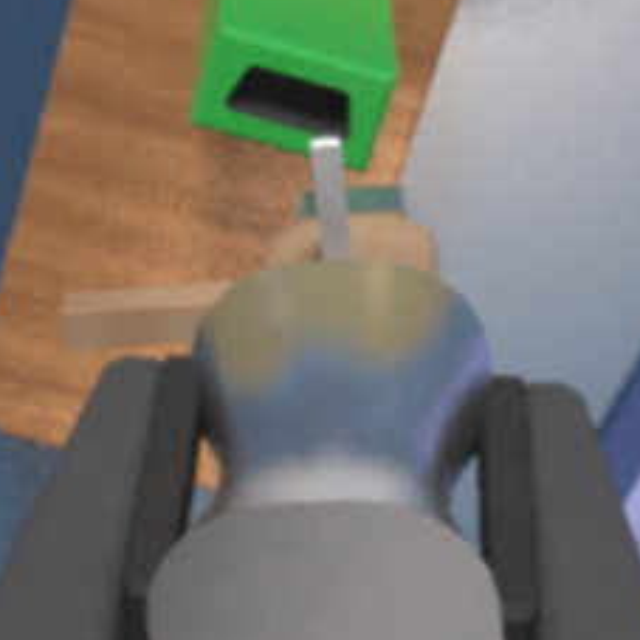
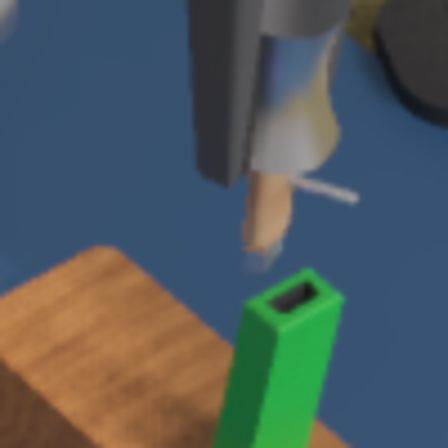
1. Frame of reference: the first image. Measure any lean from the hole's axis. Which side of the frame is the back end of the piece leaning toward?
Left
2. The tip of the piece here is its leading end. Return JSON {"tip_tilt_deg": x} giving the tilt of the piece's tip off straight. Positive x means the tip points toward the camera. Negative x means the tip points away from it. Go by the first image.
{"tip_tilt_deg": 7}
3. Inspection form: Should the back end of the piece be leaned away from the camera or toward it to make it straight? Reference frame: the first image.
The back end should be leaned 7° toward the camera.
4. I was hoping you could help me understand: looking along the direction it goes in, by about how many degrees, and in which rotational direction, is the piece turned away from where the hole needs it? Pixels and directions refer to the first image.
23° counterclockwise
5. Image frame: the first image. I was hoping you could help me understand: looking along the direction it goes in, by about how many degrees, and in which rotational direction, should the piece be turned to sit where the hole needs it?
23° clockwise
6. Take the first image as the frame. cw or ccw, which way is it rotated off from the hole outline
ccw
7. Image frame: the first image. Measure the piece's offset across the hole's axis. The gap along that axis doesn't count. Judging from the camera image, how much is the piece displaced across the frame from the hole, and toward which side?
3.2 mm toward the right
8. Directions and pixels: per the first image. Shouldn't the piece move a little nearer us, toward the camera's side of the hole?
Yes
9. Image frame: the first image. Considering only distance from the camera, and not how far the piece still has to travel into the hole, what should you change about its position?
Move it closer to the camera
